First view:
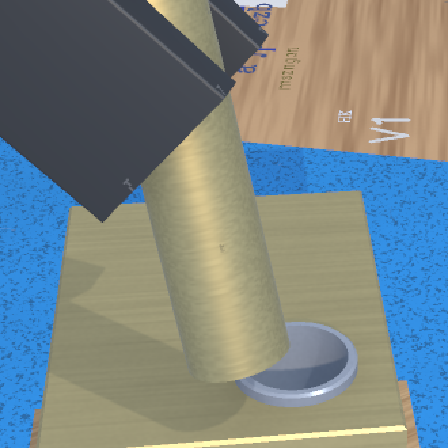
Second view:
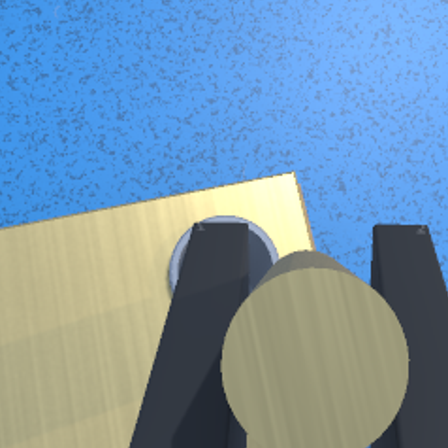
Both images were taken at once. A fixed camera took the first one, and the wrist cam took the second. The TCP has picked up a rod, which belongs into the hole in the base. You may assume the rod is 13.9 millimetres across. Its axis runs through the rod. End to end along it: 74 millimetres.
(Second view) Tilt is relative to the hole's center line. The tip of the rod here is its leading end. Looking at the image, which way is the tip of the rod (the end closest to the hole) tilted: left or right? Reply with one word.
right

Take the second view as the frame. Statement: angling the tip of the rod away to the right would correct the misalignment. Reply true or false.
false

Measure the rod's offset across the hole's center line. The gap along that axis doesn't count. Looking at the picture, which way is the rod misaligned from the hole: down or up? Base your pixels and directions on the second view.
Down

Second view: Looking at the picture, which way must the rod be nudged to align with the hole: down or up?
Up

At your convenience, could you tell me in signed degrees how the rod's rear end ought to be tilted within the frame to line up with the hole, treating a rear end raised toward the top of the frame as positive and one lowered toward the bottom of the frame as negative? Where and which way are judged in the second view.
+13°

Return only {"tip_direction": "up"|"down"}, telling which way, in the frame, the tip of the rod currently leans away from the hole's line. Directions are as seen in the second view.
{"tip_direction": "up"}

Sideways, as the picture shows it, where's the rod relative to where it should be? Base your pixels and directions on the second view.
Too far right

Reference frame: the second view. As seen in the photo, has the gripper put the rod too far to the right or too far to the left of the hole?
It has put it too far to the right.
